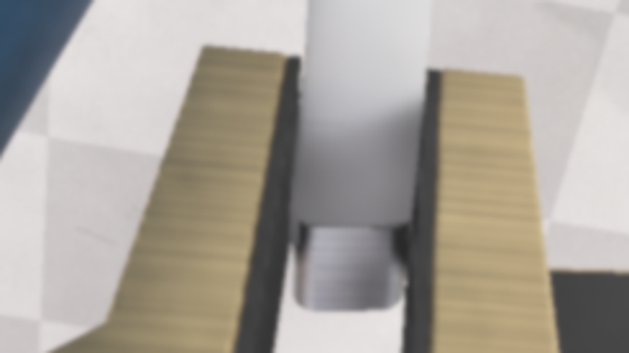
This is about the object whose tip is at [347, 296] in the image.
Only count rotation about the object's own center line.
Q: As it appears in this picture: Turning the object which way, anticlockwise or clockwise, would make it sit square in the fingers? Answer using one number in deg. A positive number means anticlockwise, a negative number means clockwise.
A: -8

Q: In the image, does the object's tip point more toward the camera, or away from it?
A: away

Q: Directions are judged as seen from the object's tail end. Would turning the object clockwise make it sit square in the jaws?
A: yes
